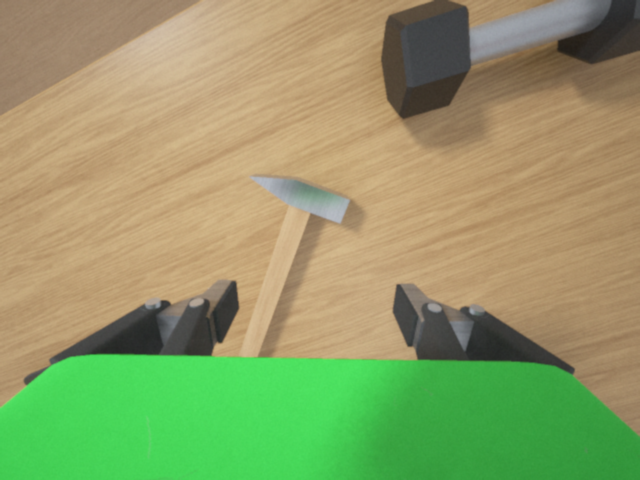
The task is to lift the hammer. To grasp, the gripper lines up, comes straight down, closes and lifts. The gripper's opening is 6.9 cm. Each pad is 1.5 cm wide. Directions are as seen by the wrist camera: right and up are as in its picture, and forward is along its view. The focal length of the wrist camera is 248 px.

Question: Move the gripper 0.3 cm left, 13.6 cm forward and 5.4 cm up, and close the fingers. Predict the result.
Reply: It's held firmly, and lifts cleanly.
